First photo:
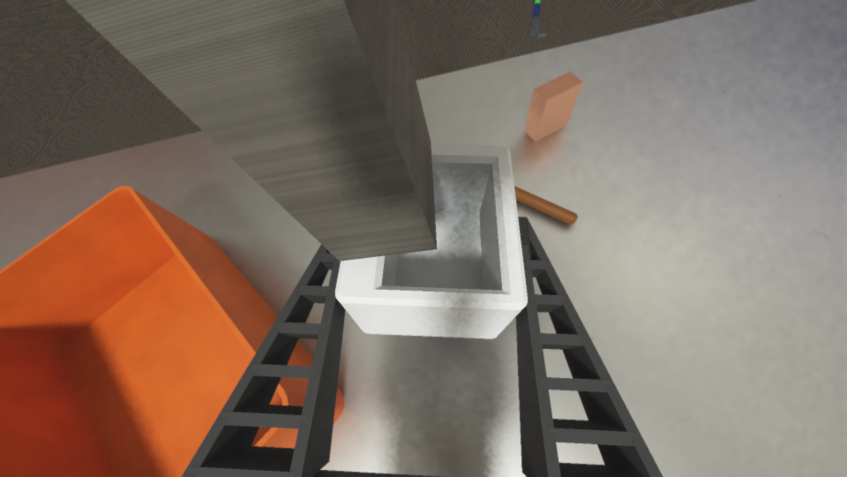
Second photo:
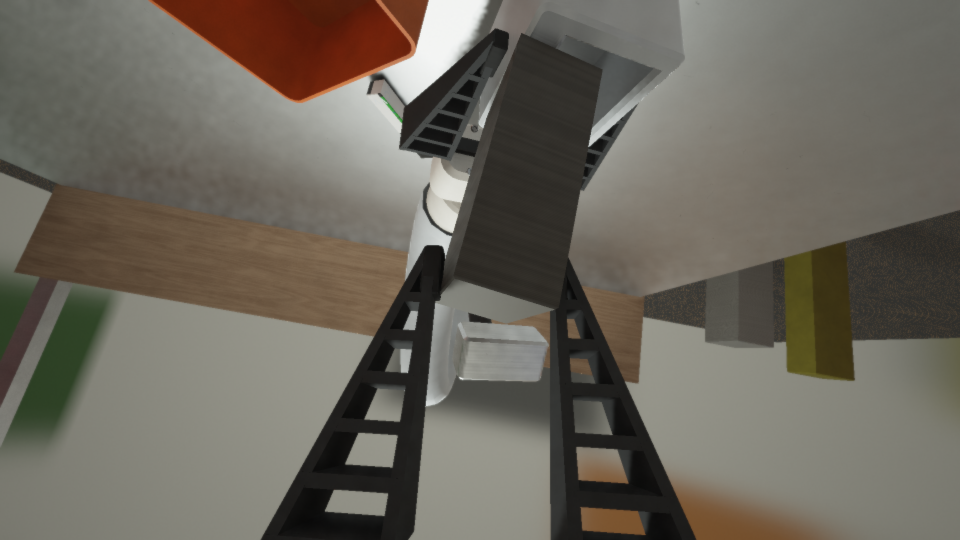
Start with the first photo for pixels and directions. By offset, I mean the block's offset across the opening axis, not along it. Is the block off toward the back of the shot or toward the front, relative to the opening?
Toward the back
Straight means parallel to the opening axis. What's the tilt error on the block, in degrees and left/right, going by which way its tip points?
11° right
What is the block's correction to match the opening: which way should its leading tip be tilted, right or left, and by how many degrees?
Left, 11 degrees
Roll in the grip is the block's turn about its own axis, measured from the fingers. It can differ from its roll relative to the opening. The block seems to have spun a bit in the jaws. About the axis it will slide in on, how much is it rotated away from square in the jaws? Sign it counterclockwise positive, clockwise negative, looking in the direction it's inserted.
-16°
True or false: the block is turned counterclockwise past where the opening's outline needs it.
True
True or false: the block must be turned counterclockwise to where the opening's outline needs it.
False
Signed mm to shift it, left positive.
-18.0 mm
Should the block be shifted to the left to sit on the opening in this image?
No
